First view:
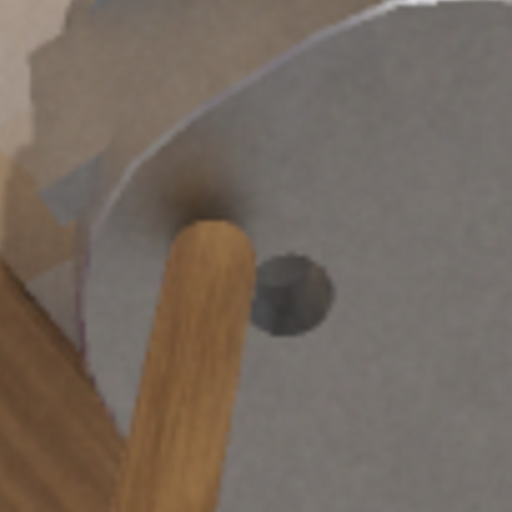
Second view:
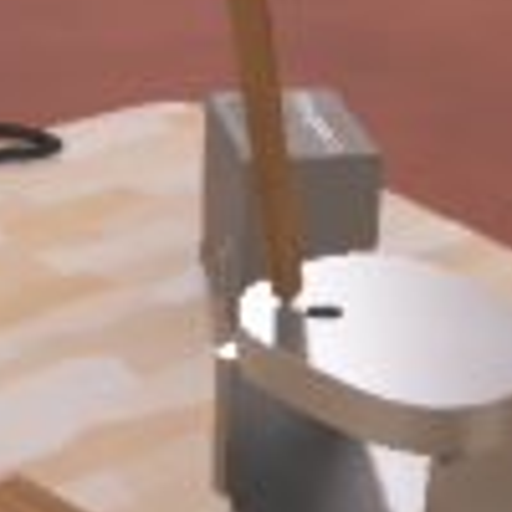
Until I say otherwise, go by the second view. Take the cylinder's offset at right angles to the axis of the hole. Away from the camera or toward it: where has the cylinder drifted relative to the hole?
Away from it
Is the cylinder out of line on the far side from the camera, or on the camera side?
On the far side from the camera, 2.7 mm.
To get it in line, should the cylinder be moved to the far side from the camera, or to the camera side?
To the camera side, 2.7 mm.
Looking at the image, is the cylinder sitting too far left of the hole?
Yes
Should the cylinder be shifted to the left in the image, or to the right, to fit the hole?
It should be shifted to the right.
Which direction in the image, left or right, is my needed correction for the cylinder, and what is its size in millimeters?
Right, 5.7 mm
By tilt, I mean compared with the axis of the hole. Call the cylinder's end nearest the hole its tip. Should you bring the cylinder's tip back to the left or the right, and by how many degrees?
The left, 8°
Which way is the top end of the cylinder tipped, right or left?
It's tipped left.
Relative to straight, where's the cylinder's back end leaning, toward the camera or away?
It's leaning toward the camera.
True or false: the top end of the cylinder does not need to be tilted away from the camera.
False
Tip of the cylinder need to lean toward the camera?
Yes
